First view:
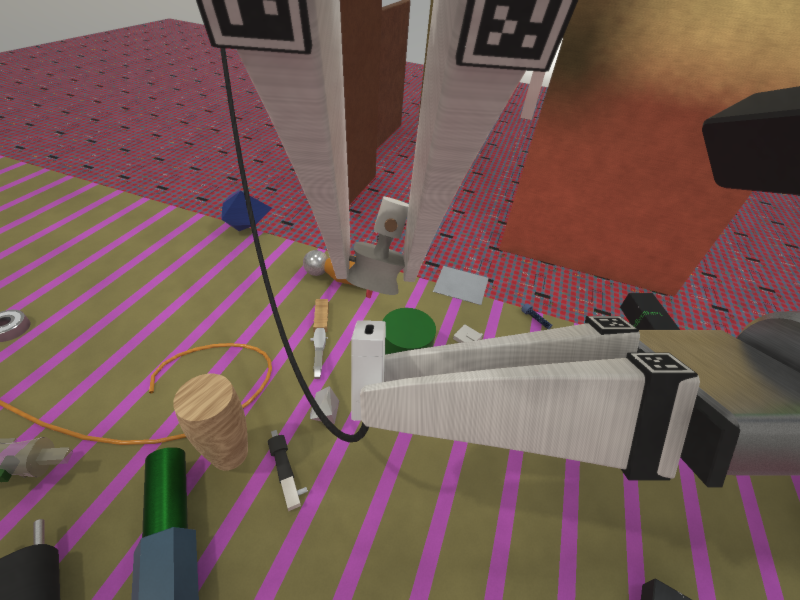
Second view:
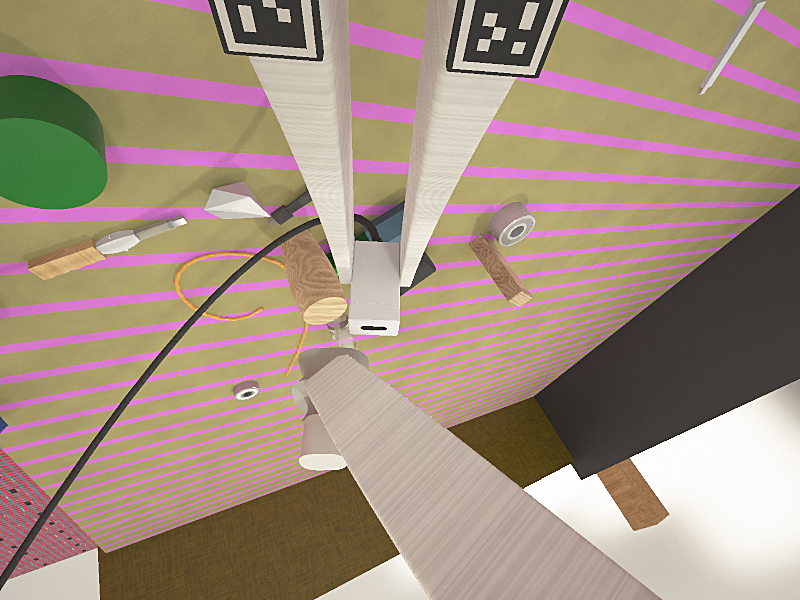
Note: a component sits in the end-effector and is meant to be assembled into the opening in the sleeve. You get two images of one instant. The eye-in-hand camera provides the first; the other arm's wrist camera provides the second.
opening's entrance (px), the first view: [369, 329]
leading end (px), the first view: [368, 294]
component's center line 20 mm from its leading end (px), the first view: [381, 252]
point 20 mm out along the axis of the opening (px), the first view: [370, 283]
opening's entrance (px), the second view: [373, 328]
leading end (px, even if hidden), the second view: [336, 353]
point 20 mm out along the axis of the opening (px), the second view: [371, 376]
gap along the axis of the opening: 10.7 mm
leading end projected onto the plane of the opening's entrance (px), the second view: [338, 329]
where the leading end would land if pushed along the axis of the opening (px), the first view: [368, 316]

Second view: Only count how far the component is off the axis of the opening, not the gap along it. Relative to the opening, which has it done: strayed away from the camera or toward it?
away

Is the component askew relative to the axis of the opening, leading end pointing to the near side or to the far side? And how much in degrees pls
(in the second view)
far side, 15°

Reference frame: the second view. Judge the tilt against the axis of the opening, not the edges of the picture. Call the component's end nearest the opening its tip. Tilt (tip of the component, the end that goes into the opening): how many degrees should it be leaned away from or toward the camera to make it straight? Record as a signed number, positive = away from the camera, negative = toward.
-15°

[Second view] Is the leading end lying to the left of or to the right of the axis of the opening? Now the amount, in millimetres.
left, 13.7 mm

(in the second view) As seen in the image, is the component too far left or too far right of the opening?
Too far left

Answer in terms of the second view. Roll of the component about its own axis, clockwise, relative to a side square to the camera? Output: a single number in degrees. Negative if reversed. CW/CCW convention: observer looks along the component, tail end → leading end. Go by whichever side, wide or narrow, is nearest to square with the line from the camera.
-10
